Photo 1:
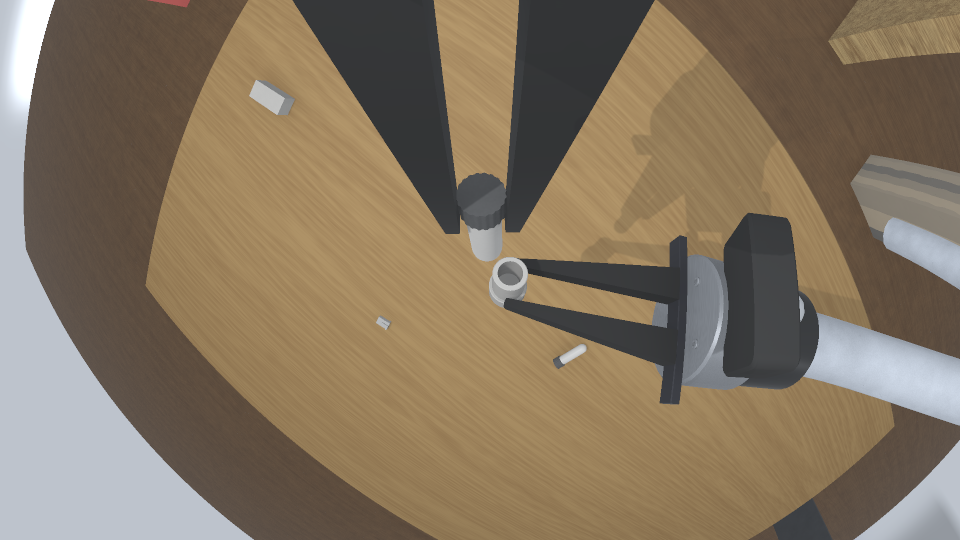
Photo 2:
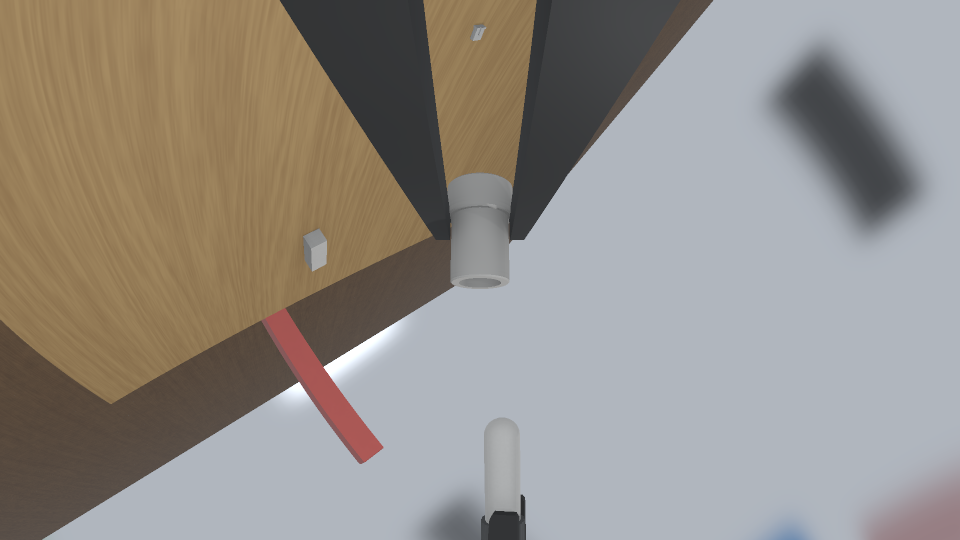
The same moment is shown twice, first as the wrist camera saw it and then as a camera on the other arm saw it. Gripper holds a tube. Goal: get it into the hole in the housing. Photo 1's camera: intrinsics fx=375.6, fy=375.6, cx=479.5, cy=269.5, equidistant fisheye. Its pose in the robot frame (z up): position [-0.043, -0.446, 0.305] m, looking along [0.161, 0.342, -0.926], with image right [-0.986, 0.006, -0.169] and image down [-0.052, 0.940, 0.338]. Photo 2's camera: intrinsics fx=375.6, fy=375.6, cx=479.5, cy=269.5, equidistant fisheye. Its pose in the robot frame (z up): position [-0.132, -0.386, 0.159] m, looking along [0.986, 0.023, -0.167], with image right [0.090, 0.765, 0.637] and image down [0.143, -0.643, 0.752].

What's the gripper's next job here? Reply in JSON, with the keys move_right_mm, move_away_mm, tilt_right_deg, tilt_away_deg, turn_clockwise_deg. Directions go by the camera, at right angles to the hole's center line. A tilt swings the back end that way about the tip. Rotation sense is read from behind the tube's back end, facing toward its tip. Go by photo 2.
{"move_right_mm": -6.0, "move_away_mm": -9.7, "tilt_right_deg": -1, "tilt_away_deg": -2, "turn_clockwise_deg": 0}
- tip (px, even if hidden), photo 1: (487, 251)
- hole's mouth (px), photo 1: (510, 273)
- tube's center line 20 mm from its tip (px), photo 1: (484, 228)
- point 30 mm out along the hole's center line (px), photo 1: (515, 248)
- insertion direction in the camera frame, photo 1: [0.02, 0.32, 0.95]
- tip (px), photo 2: (501, 417)
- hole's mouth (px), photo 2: (480, 283)
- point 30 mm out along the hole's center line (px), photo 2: (480, 392)
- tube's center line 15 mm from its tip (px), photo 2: (502, 466)
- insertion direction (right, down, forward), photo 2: [0.00, -0.97, 0.26]
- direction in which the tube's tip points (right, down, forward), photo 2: [-0.02, -0.98, 0.22]
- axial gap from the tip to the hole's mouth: 38.2 mm
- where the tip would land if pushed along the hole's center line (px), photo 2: (500, 290)
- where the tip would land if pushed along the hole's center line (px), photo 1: (487, 282)
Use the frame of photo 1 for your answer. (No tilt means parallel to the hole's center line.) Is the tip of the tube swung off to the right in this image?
Yes.
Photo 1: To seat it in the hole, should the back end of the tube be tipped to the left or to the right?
right
